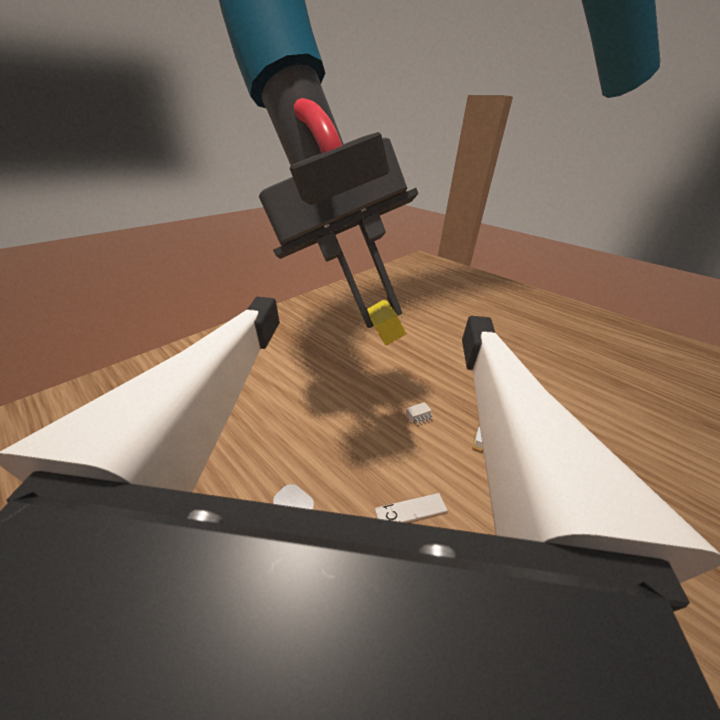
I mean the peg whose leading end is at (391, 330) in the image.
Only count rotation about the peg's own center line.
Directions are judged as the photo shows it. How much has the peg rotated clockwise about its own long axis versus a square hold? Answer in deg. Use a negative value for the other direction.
-8.2
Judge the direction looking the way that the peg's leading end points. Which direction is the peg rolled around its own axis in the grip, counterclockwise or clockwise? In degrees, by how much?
clockwise, 8.2 degrees
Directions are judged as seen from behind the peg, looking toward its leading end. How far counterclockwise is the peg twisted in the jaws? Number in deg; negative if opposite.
-8.2
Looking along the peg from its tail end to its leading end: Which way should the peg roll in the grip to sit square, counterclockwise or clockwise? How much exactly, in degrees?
counterclockwise, 8.2 degrees
